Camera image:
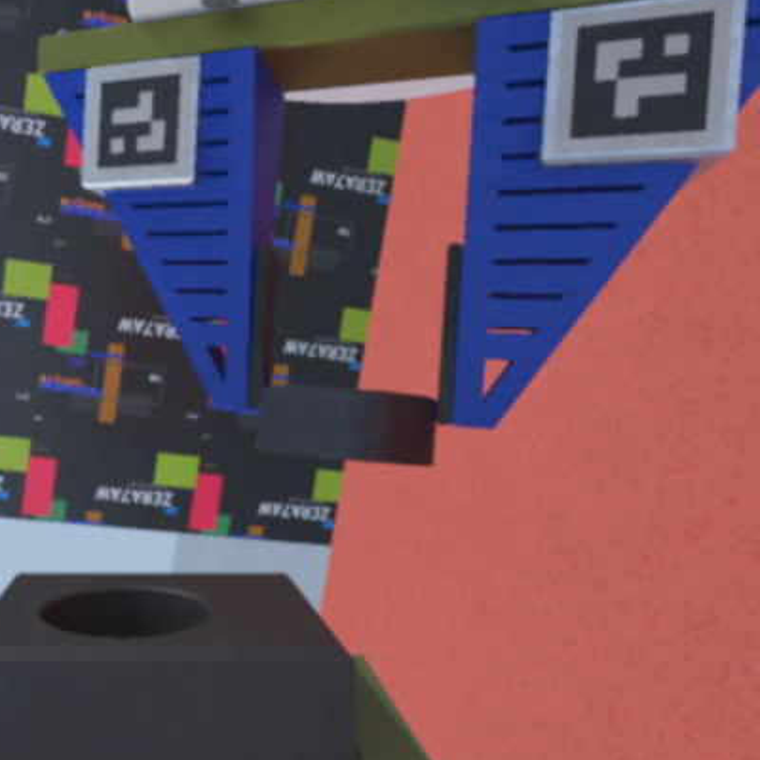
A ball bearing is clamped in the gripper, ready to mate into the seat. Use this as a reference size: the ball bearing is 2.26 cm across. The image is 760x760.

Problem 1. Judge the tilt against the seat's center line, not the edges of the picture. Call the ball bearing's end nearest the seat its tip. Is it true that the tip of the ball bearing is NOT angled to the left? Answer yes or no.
no

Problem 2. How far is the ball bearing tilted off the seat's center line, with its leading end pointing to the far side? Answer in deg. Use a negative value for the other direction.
-2

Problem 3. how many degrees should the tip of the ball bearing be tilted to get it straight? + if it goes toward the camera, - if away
-2°

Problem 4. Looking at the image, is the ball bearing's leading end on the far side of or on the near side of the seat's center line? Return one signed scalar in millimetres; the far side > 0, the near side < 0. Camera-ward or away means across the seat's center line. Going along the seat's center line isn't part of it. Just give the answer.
-3.5

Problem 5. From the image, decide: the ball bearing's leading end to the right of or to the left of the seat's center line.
right

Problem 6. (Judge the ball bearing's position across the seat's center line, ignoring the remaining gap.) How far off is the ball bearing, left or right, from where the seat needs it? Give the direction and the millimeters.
29.4 mm right

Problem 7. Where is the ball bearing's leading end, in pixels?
(342, 457)

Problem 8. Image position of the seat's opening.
(125, 608)

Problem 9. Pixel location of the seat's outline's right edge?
(209, 611)

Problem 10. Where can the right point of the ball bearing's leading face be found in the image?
(430, 465)

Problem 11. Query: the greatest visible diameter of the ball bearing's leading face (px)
178 px

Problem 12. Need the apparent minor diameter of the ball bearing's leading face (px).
5 px

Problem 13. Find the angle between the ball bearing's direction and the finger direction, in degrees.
6°

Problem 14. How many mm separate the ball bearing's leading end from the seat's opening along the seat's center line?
21.7 mm

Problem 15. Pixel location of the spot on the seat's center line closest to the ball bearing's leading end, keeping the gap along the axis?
(126, 453)

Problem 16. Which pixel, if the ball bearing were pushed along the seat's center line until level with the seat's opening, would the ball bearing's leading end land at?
(343, 623)

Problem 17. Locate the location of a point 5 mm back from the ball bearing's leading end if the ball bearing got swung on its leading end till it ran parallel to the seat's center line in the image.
(341, 419)
